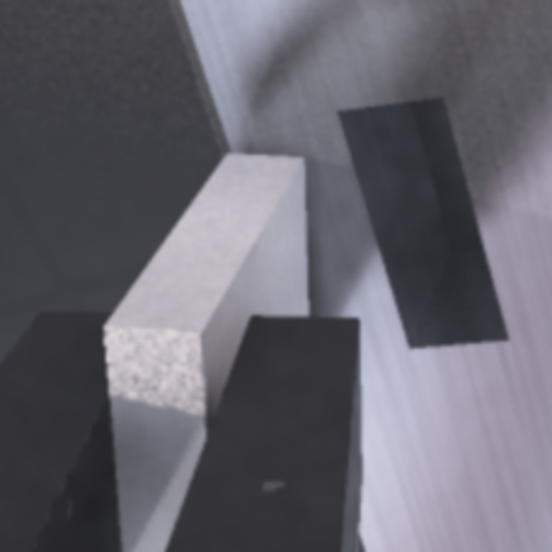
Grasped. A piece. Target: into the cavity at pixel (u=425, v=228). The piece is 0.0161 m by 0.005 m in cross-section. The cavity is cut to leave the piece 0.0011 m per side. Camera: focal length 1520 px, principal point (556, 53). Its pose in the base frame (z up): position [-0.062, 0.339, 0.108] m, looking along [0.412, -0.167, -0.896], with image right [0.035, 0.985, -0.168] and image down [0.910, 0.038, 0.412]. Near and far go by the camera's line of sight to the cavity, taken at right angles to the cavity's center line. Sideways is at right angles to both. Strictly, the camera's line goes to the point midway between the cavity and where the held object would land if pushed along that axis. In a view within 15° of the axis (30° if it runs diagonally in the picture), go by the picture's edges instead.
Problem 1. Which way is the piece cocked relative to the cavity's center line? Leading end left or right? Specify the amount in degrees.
2 deg left
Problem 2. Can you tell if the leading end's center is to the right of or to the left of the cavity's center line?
left
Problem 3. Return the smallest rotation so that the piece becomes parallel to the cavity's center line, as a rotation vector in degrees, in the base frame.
[6, 5, 0]
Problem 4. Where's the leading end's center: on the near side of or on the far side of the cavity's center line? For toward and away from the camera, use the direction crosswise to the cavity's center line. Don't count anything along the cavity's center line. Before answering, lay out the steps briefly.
Leading end at (270, 266), cavity at (425, 228)
Gap along the axis ≈ 1.2 mm
Pushed straight in, it lands at (276, 257)
Its miss has a component of 96.3 px to the far side
Scale that way ≈ 12.4 px/mm
Offset = 96.3 / 12.4 = 7.8 mm
Final answer: far side
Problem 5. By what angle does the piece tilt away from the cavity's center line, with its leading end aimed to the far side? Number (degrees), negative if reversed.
8
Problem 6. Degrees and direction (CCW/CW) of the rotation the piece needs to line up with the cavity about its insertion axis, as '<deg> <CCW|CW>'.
14 CCW
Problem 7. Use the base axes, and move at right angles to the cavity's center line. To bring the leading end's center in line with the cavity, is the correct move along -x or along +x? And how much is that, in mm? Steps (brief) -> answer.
Move right ≈ 7.7 mm, along [0.49, 0.87, 0.00]
Move to the far side ≈ -7.8 mm, along [0.87, -0.49, 0.00]
x: 7.7 × 0.49 + -7.8 × 0.87 = -3.0 mm
Final answer: 3.0 mm -x
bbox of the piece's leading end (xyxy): [228, 152, 310, 375]
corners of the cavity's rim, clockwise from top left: (336, 110), (443, 97), (509, 340), (409, 349)
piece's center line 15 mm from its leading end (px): (204, 387)
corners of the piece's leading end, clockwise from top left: (228, 152), (304, 157), (310, 375), (237, 370)
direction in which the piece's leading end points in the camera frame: [0.07, -0.33, 0.94]
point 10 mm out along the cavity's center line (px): (384, 315)
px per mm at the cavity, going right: 15.3
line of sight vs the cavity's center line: 34 deg
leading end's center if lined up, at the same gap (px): (421, 238)
